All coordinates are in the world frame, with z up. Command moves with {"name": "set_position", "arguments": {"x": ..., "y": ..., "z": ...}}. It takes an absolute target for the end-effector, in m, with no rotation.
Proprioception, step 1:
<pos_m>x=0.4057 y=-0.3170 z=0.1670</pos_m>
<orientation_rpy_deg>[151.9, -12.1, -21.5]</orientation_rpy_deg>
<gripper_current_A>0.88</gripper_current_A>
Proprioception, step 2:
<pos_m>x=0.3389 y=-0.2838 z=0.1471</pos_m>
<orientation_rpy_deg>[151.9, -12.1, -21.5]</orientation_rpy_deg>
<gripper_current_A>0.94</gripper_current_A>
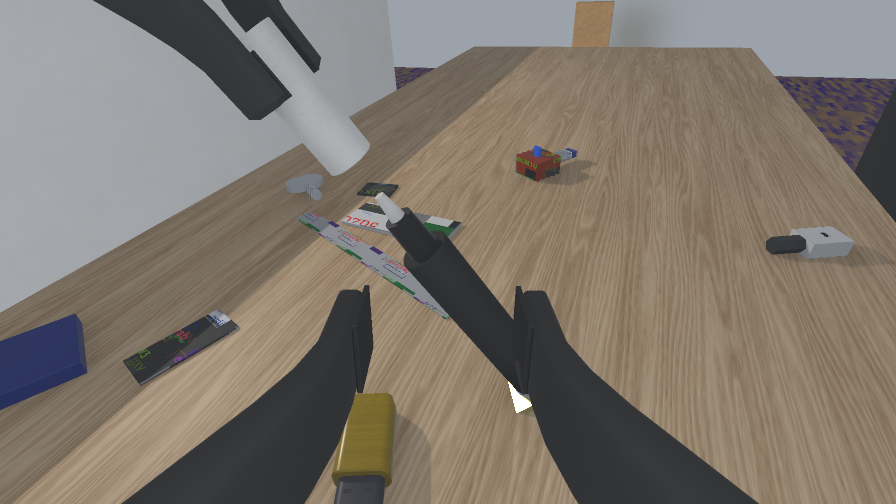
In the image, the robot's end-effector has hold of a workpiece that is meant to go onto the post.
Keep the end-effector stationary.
{"name": "set_position", "arguments": {"x": 0.3389, "y": -0.2838, "z": 0.1471}}
